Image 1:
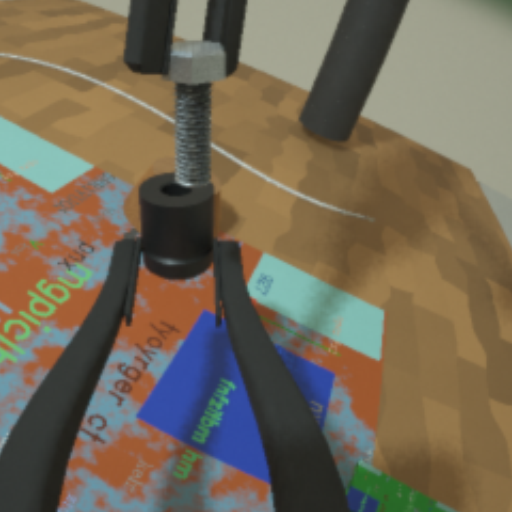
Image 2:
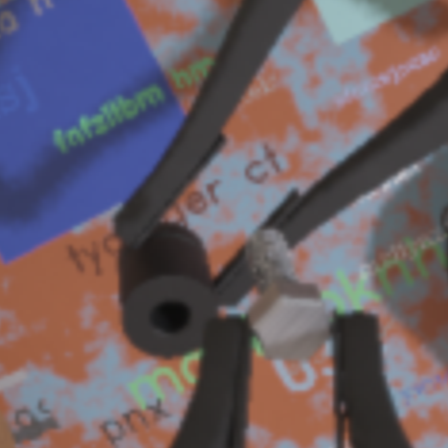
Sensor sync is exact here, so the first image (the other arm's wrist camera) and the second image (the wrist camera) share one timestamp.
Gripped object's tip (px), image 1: (193, 179)
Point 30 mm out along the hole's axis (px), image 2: (184, 404)
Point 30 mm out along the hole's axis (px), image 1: (174, 89)
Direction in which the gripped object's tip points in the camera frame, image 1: [0.00, 0.90, 0.44]
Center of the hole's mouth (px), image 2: (171, 318)
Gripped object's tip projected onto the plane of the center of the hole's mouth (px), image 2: (249, 201)
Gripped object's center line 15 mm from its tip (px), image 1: (192, 114)
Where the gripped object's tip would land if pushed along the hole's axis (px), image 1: (193, 251)
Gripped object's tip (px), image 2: (264, 245)
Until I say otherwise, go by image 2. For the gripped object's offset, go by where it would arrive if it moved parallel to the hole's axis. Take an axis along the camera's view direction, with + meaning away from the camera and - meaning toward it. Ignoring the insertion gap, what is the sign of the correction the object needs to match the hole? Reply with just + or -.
+
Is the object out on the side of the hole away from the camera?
No
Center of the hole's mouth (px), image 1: (176, 188)
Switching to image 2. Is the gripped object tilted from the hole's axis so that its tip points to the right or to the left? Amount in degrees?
0°
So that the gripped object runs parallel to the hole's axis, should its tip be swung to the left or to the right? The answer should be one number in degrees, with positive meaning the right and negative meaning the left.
0
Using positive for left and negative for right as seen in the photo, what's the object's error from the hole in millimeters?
-22.1 mm
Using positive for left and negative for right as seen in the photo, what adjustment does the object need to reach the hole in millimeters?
+22.1 mm
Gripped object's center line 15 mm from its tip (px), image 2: (278, 286)
